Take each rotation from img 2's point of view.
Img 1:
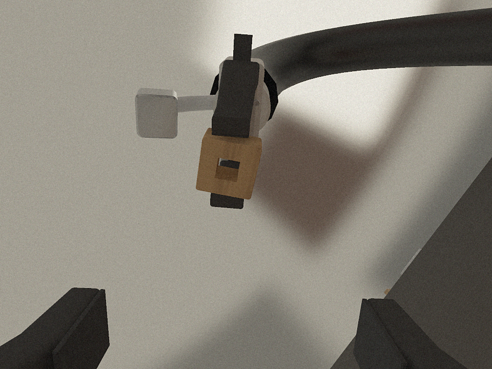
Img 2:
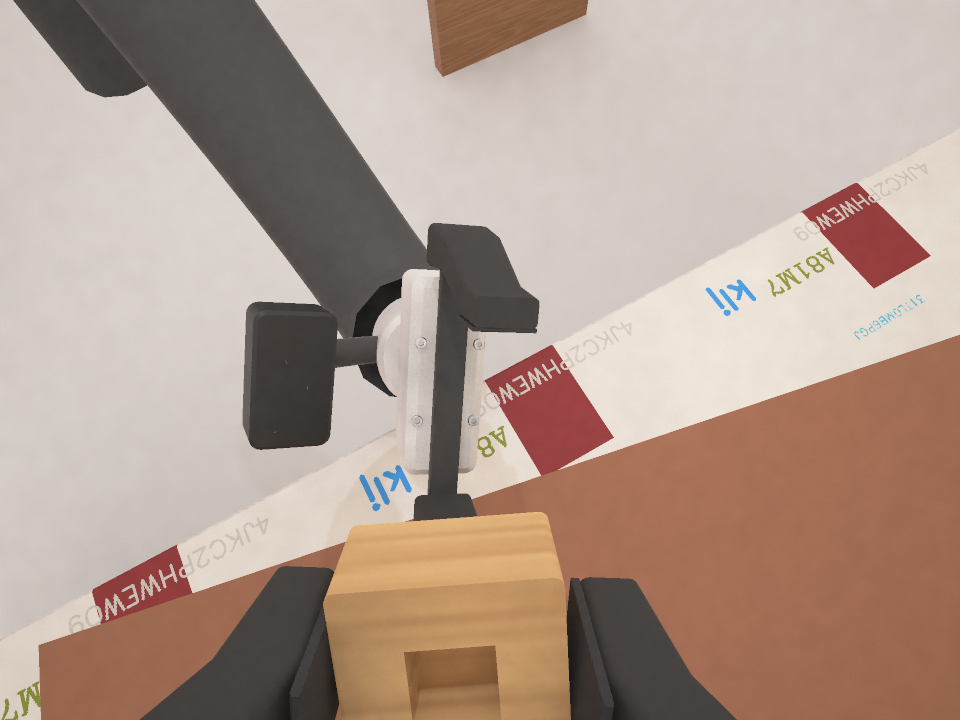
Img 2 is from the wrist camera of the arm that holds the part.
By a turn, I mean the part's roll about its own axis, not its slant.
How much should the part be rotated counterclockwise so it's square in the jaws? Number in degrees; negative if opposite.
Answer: -7
